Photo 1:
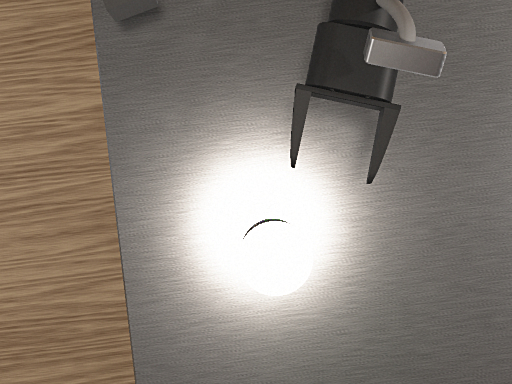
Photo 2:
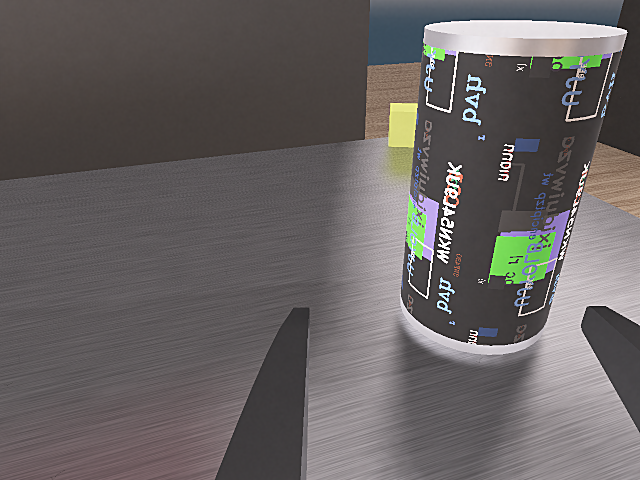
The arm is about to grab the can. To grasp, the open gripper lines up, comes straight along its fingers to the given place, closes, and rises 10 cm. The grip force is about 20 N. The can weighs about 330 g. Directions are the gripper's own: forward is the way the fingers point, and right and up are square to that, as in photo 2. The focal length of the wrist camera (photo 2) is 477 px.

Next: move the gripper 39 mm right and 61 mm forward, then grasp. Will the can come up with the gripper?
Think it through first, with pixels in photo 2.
Open fingertips: (417, 214) and (609, 212)
Their height above the table: 61 mm
Way in: clear.
The fingers overlap it by 9 mm from their tips.
They only catch its edge, so the first finger pushes it aside.
Answer: No

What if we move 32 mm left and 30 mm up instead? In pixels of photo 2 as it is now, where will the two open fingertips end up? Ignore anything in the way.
(167, 214) and (476, 212)

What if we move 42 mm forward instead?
(312, 239) and (523, 238)

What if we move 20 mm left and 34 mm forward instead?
(249, 251) and (469, 249)

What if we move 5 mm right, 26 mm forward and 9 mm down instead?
(327, 288) and (553, 287)

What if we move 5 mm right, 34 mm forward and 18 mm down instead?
(327, 296) and (536, 295)

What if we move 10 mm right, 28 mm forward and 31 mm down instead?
(342, 338) and (549, 337)

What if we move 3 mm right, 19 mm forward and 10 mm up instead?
(320, 249) and (570, 248)
